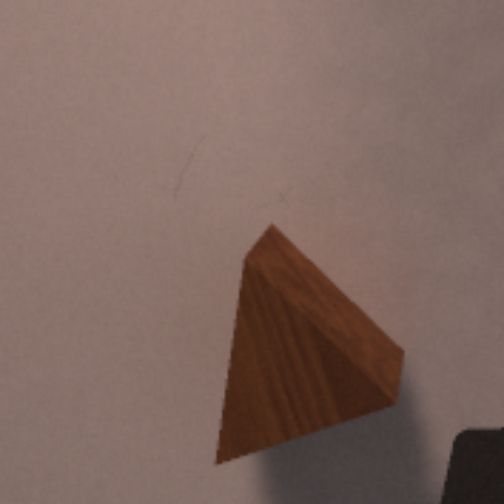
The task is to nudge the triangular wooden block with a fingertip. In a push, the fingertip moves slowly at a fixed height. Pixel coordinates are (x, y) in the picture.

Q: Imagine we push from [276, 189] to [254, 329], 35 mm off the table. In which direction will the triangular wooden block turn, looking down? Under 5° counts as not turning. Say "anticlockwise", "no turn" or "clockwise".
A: anticlockwise
